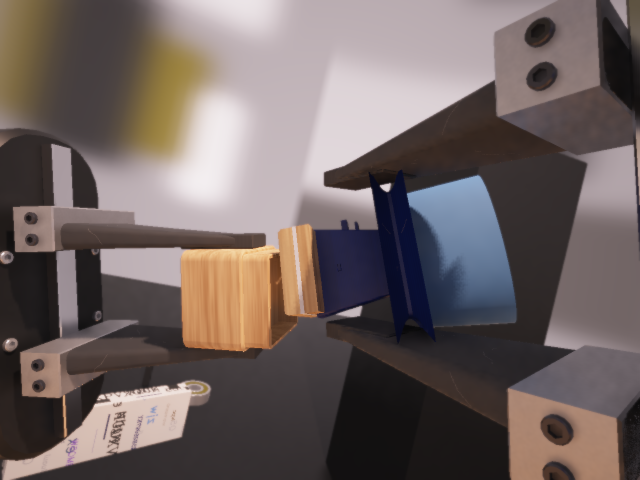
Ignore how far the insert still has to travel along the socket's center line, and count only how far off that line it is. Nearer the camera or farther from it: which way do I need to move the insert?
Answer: Farther from it.
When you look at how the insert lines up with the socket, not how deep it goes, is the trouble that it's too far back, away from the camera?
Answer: No
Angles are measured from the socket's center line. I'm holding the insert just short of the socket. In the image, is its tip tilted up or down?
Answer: Down
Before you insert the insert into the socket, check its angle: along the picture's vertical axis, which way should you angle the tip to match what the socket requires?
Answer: Up
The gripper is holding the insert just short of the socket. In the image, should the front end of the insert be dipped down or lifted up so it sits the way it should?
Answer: up
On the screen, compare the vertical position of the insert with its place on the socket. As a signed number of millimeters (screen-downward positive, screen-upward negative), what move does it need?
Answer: +7 mm
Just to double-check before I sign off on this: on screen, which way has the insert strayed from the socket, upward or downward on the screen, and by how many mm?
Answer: Upward, 7 mm
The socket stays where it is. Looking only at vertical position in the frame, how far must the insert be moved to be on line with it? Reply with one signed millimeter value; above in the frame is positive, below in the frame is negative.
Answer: -7 mm
